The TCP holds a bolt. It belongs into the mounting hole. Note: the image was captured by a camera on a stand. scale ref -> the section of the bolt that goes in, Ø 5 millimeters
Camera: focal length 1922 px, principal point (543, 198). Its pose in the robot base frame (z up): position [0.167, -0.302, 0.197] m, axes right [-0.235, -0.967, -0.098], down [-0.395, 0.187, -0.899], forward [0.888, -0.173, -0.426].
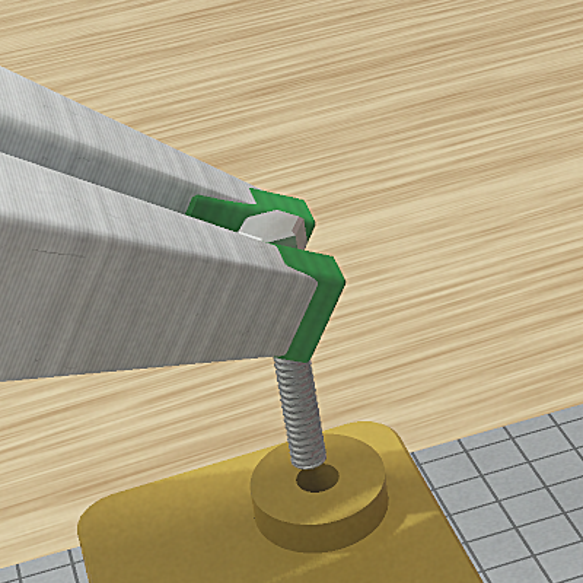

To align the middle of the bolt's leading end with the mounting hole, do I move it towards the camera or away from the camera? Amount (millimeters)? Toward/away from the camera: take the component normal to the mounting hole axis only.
away, 0.1 mm

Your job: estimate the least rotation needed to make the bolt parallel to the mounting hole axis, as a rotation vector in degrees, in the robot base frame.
[1, -7, 0]

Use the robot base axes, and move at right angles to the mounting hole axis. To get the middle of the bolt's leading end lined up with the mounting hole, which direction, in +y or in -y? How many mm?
-y, 0.8 mm

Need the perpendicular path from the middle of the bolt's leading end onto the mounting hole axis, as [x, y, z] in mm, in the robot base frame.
[0.1, -0.8, 0.0]

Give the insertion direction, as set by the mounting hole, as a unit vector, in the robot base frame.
[0.15, 0.02, -0.99]

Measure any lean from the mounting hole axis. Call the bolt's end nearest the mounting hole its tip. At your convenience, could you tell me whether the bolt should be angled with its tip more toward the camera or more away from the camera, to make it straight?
Away

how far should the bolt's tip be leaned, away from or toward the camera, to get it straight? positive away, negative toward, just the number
+7°

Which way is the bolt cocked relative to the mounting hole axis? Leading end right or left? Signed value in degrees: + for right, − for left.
1
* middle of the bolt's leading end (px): (309, 460)
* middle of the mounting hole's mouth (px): (317, 477)
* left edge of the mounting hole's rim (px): (296, 481)
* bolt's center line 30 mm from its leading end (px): (276, 267)
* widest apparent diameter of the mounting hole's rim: 43 px
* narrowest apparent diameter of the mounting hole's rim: 28 px
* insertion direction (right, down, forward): [0.04, 0.83, 0.55]
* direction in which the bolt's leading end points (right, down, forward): [0.08, 0.89, 0.45]
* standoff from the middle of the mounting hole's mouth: 3.5 mm
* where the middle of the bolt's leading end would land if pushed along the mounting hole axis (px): (311, 479)
